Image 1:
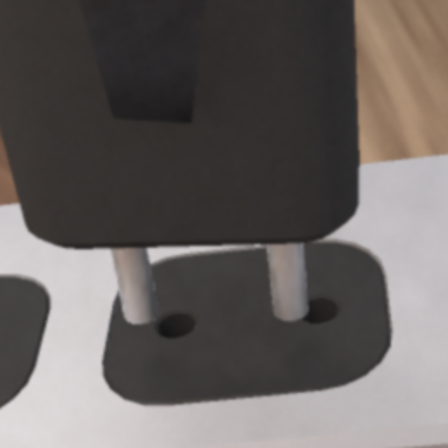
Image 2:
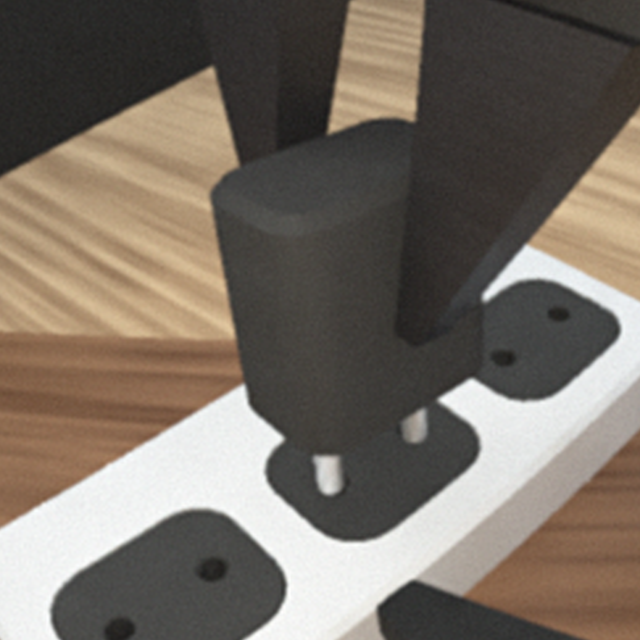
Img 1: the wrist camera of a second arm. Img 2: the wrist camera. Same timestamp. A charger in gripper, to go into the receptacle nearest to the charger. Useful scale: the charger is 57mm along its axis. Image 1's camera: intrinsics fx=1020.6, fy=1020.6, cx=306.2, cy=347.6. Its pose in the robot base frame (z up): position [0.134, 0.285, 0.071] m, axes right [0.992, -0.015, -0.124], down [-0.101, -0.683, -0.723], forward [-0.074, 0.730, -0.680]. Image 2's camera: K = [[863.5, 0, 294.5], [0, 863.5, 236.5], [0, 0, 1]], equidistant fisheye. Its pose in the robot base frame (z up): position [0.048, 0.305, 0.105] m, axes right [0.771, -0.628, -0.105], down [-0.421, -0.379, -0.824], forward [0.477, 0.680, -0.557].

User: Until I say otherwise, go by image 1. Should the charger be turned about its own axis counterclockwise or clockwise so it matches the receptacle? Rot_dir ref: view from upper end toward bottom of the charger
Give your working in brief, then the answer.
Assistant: Across its bottom, its midline runs from [126, 317] to [307, 313]
Matched to the receptacle, that would run from [125, 320] to [307, 310]
So it's rolled about 3° clockwise
Answer: Counterclockwise
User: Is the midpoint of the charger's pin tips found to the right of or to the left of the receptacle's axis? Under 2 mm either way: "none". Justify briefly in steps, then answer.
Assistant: Bottom at [216, 315], receptacle at [247, 316]
Gap along the axis ≈ 4.0 mm
Pushed straight in, it lands at [222, 338]
Its miss has a component of 29.4 px left
Scale that way ≈ 7.69 px/mm
Offset = 29.4 / 7.69 = 3.8 mm
Answer: Left
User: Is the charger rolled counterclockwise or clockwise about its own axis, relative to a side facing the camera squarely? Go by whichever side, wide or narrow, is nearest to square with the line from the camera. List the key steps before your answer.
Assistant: Across its bottom, its midline runs from [126, 317] to [307, 313]
Square to the camera, that would run from [124, 328] to [306, 302]
So it's rolled about 12° clockwise
Answer: Clockwise
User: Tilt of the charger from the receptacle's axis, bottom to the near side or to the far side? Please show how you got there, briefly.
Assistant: If it were straight, the charger would be seen about 50° from end-on
It's seen about 55° from end-on
Its upper end leans 55 - 50 = 5° to the far side, so its bottom points to the near side
Answer: Near side
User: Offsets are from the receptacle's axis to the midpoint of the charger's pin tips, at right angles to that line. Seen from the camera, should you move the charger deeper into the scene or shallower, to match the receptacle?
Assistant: Deeper
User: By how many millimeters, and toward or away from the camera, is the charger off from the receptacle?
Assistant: 3.2 mm toward the camera.
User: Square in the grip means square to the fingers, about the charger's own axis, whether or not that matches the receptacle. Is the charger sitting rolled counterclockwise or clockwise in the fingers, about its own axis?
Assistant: Clockwise
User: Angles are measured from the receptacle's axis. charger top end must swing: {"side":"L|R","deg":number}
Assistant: {"side":"L","deg":5}
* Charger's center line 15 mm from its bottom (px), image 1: [201, 211]
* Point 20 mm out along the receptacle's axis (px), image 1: [219, 190]
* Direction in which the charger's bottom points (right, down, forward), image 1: [0.06, 0.79, 0.61]
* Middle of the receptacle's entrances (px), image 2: [373, 455]
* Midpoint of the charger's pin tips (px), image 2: [374, 461]
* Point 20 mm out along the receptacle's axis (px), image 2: [368, 377]
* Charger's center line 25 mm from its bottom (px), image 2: [363, 346]
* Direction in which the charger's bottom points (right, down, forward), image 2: [0.12, 0.88, 0.45]
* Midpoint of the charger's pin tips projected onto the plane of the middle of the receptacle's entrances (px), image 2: [375, 475]
